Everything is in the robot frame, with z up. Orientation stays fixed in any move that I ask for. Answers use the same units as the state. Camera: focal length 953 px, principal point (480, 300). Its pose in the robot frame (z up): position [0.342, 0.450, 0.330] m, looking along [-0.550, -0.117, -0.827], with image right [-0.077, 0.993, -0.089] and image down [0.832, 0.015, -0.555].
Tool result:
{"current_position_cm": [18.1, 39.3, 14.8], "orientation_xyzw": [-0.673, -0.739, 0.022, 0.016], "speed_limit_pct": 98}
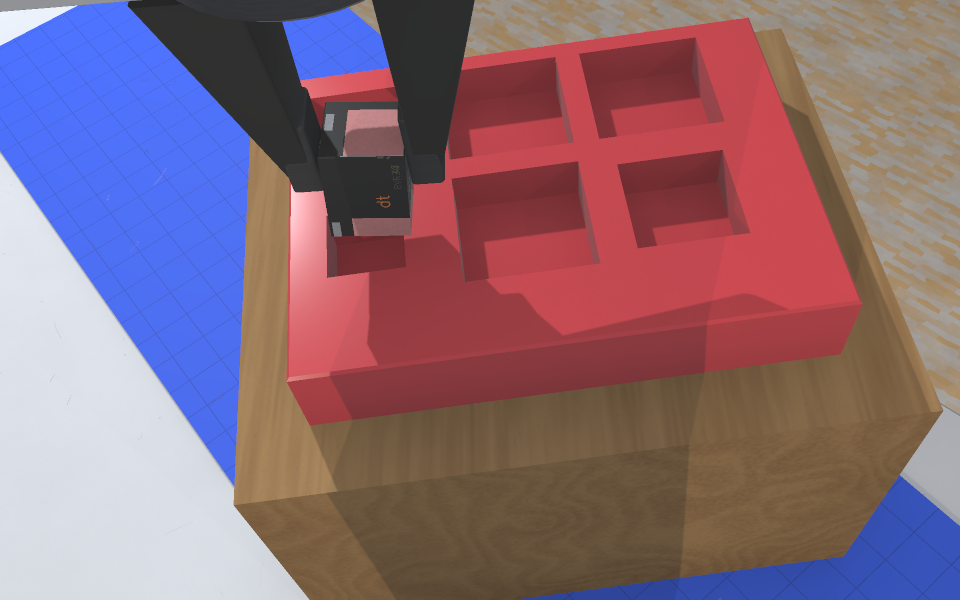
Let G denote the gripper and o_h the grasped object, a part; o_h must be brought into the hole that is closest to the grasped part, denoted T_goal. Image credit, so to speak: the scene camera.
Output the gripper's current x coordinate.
18.1 cm
